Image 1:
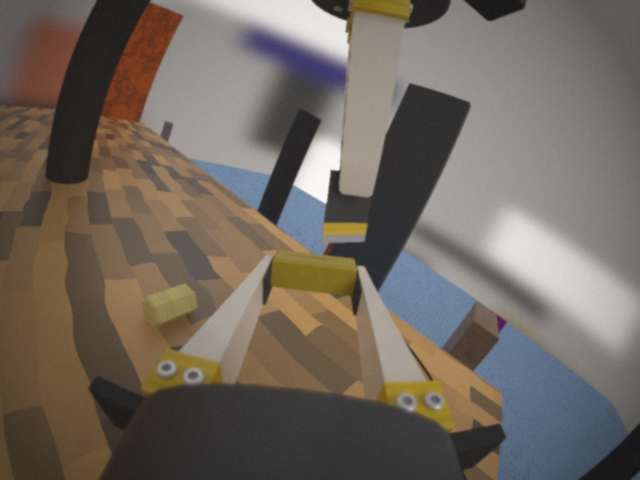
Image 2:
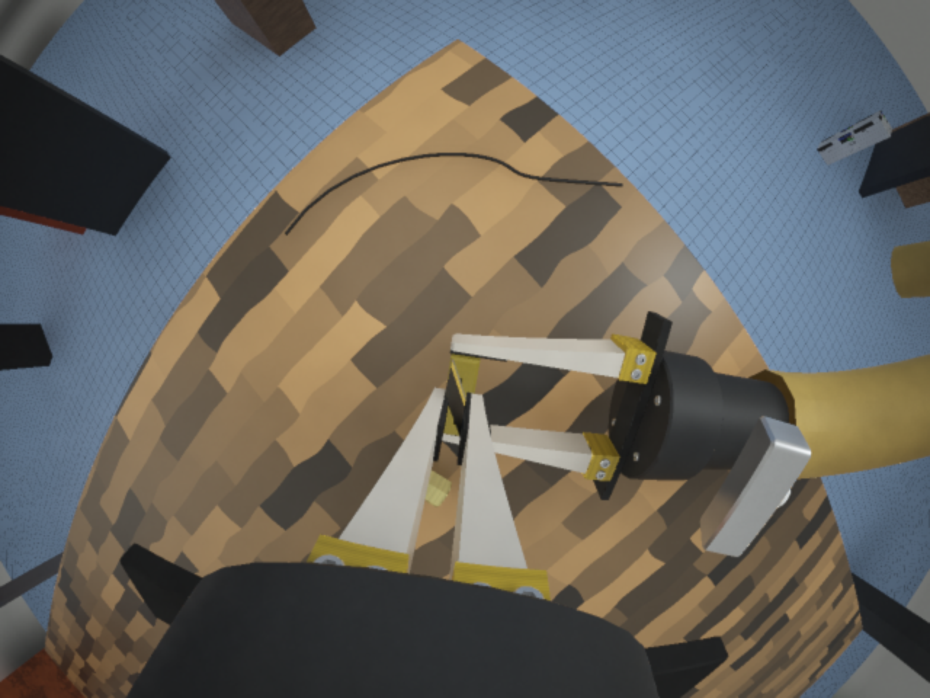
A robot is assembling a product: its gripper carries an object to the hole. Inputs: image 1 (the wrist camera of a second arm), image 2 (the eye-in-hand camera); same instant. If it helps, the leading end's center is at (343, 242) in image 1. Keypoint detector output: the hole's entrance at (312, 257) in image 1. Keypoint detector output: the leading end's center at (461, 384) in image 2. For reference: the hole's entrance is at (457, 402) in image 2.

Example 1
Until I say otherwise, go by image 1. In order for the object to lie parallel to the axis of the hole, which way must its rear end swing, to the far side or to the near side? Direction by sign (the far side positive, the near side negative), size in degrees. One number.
0

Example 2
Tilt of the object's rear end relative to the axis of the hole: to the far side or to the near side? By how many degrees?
0°

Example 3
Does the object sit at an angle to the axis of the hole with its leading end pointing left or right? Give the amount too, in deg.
0°

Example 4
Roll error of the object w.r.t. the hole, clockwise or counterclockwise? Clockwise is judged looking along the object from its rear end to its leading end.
Counterclockwise

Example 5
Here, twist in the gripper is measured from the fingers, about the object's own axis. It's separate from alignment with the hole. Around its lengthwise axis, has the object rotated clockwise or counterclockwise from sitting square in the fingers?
Counterclockwise

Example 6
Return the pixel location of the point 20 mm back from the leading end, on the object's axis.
(349, 203)

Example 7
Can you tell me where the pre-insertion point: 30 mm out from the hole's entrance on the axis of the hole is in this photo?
(319, 200)

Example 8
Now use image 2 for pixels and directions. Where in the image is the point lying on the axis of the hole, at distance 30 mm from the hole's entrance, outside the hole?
(452, 434)

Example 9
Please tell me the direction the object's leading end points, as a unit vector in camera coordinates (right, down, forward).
[0.06, -0.34, 0.94]

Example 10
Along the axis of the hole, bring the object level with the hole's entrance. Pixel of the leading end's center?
(462, 375)

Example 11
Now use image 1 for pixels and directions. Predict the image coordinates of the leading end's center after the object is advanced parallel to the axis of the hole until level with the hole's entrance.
(340, 261)

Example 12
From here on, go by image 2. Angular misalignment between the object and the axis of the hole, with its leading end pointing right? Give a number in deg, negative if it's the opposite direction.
0
